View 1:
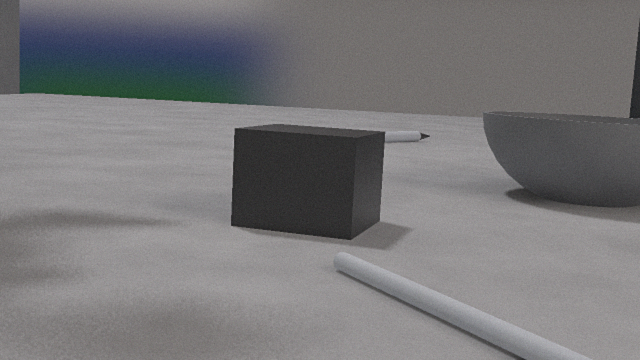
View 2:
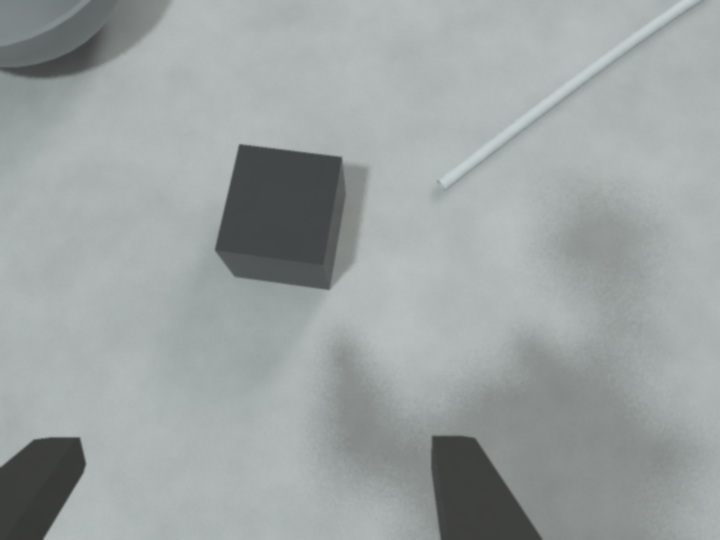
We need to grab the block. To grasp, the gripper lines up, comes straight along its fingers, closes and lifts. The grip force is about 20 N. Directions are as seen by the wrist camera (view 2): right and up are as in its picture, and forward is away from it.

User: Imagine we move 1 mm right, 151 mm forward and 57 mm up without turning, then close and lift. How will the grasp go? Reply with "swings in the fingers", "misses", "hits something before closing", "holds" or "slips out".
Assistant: hits something before closing

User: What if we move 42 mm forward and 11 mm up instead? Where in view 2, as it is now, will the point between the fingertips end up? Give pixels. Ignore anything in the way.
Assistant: [285, 353]

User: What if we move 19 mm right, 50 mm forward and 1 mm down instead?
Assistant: [363, 397]

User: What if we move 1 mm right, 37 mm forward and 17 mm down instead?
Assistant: [286, 475]
